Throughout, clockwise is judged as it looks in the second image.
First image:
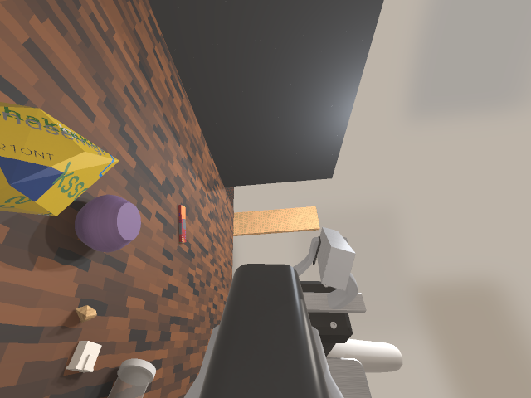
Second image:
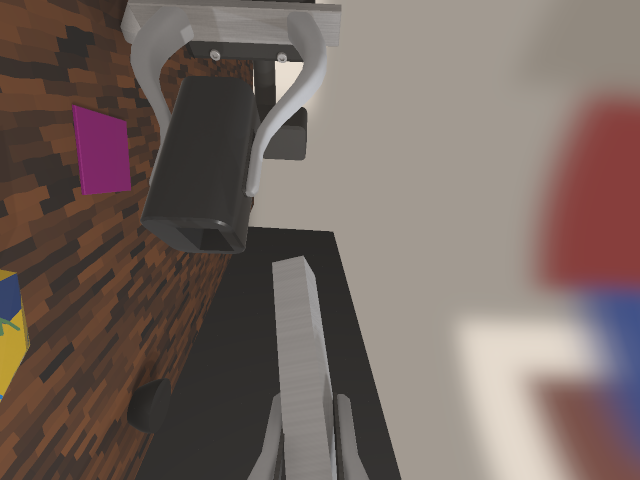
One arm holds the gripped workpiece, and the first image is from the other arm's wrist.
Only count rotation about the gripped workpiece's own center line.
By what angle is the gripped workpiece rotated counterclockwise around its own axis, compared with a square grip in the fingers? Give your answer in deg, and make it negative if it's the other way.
13

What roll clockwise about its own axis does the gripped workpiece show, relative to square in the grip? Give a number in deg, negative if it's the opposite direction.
-13
